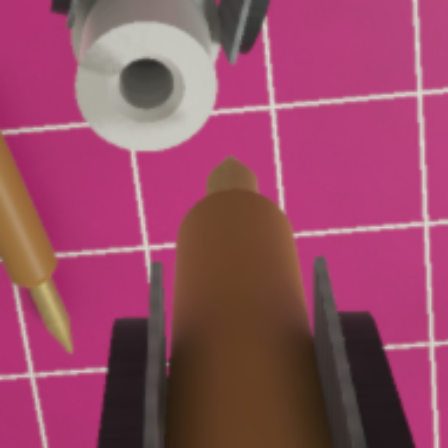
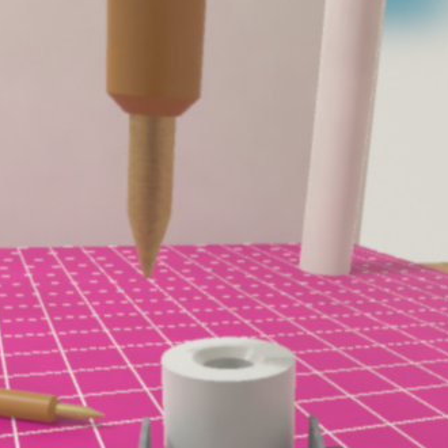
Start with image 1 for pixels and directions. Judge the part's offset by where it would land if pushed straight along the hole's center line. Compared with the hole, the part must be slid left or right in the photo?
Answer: Left
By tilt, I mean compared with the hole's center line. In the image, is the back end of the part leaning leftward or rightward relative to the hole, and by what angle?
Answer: Leftward, 2°
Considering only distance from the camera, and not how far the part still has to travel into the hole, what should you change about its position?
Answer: Move it closer to the camera
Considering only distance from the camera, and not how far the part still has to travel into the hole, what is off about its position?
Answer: It is too far from the camera
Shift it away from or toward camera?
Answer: Toward
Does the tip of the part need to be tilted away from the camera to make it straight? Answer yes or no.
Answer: no
